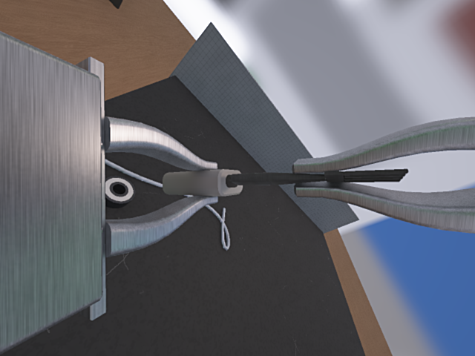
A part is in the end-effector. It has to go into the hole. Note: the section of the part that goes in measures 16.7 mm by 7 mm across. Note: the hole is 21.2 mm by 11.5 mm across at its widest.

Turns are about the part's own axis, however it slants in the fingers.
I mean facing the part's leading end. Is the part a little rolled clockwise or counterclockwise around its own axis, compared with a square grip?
Counterclockwise
